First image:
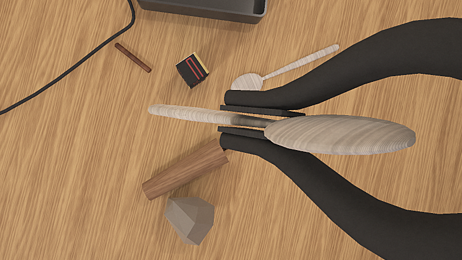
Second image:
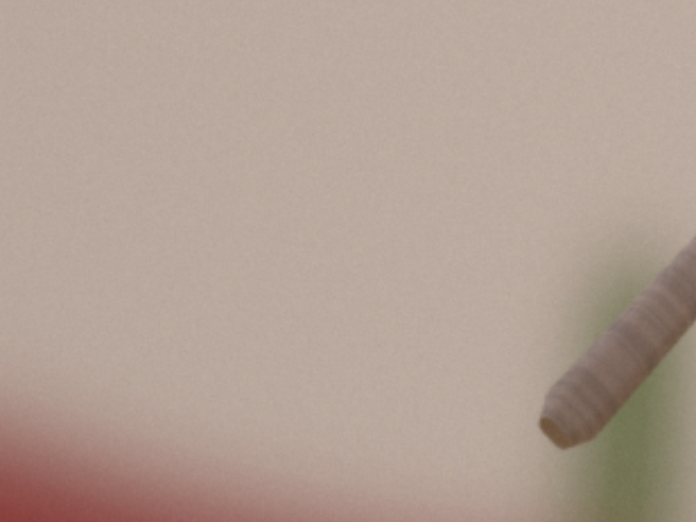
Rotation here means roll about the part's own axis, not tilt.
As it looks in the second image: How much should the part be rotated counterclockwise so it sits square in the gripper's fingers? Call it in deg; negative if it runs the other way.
18
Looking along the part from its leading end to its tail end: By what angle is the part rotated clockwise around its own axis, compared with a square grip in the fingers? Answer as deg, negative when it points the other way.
18
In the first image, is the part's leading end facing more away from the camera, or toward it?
Away
